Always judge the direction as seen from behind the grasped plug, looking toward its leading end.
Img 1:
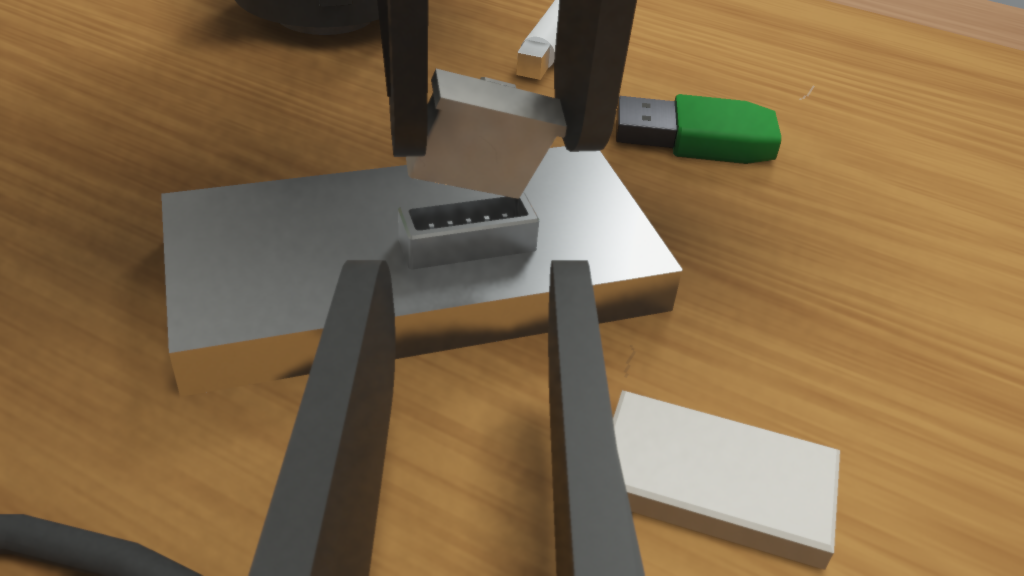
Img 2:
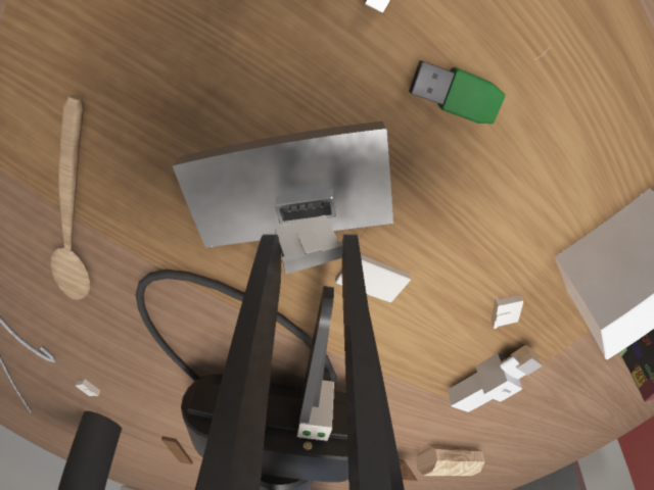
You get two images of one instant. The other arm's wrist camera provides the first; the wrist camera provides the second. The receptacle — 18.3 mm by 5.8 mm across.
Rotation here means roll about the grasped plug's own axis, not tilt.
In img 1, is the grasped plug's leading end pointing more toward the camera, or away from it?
Away
